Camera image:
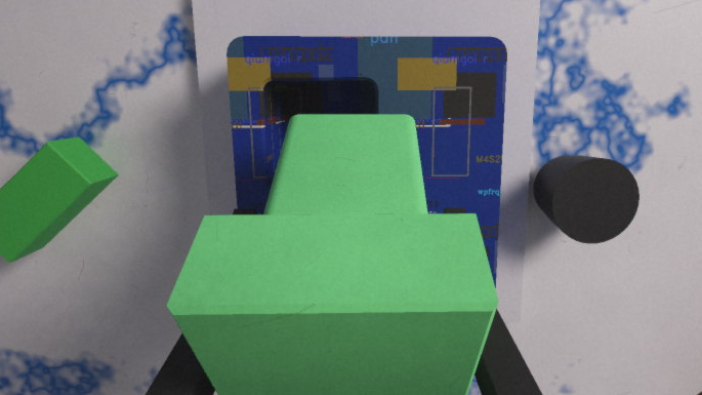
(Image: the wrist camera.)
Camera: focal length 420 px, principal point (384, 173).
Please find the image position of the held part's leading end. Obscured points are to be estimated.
(354, 161)
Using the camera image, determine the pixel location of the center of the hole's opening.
(320, 136)
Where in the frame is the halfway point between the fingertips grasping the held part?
(351, 216)
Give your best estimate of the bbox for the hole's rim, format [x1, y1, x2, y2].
[261, 80, 376, 191]
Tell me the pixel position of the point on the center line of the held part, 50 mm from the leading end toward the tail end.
(346, 300)
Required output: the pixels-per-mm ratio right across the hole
3.0
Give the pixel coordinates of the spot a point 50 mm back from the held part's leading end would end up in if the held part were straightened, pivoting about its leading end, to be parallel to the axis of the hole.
(344, 201)
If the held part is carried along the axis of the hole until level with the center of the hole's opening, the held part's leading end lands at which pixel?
(355, 157)
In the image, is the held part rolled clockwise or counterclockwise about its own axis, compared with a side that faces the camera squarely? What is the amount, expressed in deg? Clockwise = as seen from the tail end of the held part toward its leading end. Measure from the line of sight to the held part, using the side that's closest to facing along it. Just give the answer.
counterclockwise, 4°
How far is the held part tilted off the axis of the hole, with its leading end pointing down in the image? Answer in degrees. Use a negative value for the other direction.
-30
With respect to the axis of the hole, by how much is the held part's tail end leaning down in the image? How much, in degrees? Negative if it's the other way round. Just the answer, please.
+30
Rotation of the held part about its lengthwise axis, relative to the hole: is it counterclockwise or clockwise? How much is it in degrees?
0°
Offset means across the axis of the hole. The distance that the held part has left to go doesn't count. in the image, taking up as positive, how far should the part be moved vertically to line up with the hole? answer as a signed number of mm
+7 mm
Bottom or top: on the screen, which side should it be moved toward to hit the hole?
top
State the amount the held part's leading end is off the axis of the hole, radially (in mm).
13 mm
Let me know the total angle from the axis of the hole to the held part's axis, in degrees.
30°
